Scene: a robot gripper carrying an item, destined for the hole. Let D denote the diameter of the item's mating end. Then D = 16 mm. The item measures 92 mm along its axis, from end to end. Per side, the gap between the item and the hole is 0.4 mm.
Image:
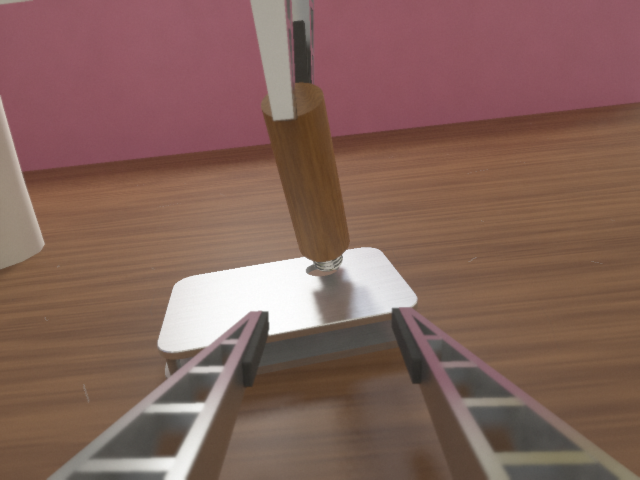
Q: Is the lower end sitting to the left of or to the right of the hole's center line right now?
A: Right
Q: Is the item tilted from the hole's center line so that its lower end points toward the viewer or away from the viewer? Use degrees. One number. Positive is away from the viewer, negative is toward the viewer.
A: 26
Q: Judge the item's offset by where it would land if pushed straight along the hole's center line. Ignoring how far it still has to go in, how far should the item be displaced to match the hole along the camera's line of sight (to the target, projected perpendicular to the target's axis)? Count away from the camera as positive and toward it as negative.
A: -2.3 mm
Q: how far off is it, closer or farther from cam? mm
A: farther, 2.3 mm
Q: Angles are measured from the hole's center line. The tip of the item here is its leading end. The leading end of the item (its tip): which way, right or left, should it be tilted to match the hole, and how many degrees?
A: Left, 4°
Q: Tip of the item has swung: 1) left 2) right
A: 2
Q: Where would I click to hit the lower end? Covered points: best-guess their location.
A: [328, 260]
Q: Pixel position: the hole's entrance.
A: [321, 268]
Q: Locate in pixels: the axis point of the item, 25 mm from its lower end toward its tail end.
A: [320, 226]
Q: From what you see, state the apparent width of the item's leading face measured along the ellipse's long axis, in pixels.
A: 29
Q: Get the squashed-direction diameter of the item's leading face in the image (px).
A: 22
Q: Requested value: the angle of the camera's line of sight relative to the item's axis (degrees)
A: 40
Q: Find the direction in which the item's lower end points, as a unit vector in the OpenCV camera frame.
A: [0.16, 0.67, 0.73]
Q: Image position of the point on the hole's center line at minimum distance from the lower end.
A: [321, 262]
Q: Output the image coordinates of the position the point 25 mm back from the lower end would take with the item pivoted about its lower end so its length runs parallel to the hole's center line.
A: [322, 213]
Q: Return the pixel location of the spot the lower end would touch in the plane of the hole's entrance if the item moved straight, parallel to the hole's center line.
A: [328, 266]
